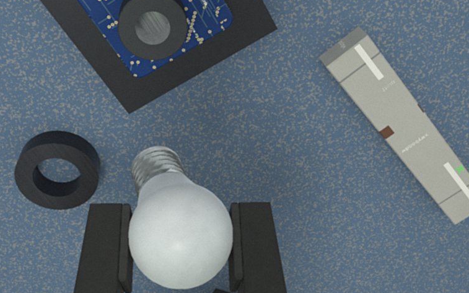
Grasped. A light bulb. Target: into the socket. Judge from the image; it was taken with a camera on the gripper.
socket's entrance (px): (152, 28)
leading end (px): (155, 166)
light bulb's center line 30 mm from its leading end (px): (187, 252)
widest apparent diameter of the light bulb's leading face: 50 px
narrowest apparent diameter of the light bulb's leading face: 41 px
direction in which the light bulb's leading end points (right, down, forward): [-0.28, -0.46, 0.84]
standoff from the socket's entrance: 85.0 mm
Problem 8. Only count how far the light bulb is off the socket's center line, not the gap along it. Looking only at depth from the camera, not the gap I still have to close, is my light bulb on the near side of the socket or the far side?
It's on the far side.
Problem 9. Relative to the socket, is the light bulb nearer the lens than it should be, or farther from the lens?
Farther
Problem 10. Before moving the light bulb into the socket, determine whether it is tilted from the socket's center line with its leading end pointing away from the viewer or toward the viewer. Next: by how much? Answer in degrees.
away, 2°
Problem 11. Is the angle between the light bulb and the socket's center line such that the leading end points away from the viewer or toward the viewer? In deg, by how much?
away, 2°
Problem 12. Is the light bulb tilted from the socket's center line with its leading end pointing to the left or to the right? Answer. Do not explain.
left
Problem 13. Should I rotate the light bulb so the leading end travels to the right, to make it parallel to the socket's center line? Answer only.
yes
